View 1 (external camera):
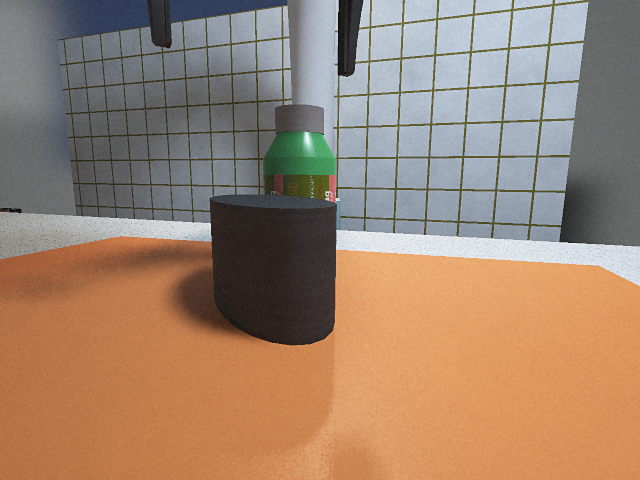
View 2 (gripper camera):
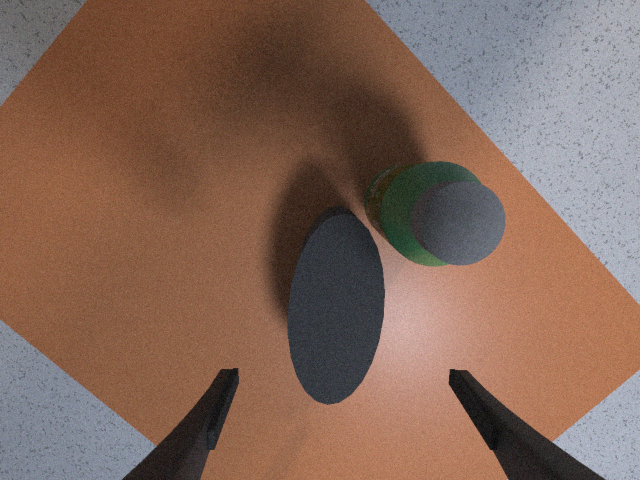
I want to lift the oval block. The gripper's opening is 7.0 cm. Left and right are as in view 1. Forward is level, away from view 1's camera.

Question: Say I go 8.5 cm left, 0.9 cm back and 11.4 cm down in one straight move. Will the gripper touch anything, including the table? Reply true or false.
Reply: true
